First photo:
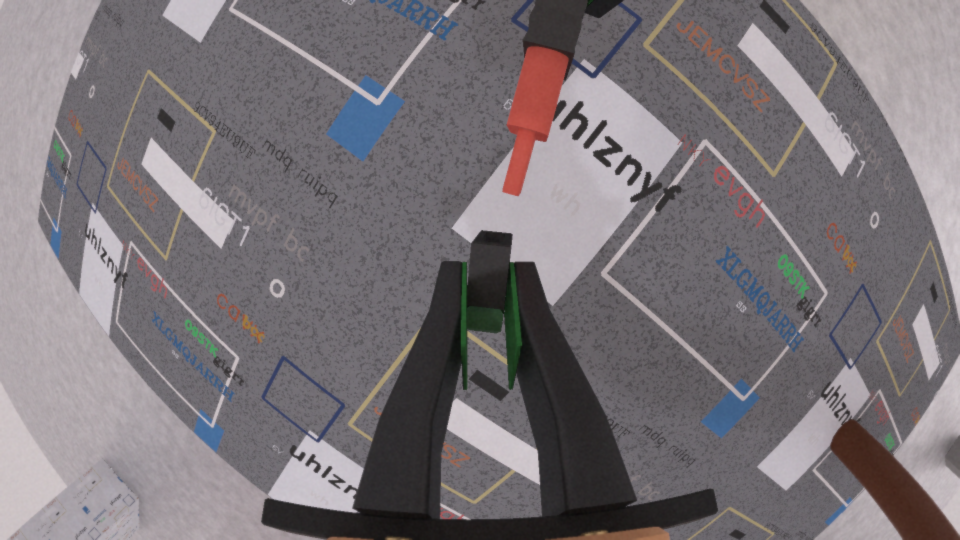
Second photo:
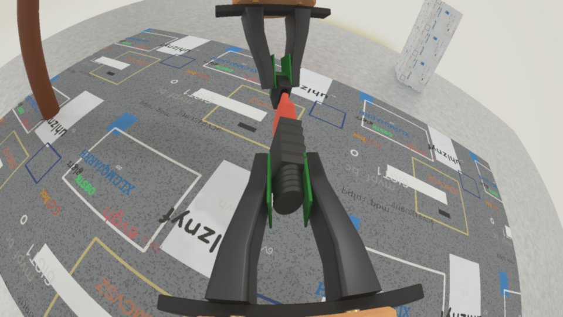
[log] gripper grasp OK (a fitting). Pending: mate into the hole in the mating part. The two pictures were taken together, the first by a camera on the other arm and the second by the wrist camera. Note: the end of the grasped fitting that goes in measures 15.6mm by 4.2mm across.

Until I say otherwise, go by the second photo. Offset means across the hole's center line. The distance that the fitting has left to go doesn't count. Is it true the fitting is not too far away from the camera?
Yes

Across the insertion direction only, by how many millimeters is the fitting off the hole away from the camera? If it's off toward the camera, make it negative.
-6.1 mm

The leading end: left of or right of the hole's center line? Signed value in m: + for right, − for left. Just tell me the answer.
-0.0009

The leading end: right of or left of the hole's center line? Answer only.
Left

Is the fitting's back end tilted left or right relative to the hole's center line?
Left

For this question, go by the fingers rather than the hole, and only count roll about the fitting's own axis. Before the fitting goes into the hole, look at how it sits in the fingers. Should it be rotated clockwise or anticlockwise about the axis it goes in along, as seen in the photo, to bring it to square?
It should be rotated anticlockwise.

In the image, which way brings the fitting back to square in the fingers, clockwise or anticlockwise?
anticlockwise

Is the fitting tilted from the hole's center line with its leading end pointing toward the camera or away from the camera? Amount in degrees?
Away, 5°
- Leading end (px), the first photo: (511, 193)
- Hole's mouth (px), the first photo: (494, 236)
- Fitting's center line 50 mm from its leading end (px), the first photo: (559, 14)
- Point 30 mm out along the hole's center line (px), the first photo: (504, 126)
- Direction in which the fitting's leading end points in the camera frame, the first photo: [-0.25, 0.93, 0.27]
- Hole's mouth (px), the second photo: (282, 98)
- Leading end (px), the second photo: (282, 102)
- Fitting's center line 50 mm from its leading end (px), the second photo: (285, 155)
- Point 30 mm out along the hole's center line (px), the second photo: (291, 124)
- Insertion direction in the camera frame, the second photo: [-0.19, -0.74, 0.64]
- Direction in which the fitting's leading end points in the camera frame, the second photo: [-0.03, -0.73, 0.69]
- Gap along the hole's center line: 0.0126 m
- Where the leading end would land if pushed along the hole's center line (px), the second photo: (279, 92)
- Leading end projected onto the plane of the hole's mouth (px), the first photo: (506, 241)

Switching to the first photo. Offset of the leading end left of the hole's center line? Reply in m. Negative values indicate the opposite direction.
-0.0035

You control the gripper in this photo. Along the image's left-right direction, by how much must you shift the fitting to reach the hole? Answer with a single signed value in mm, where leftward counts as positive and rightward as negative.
+3.5 mm
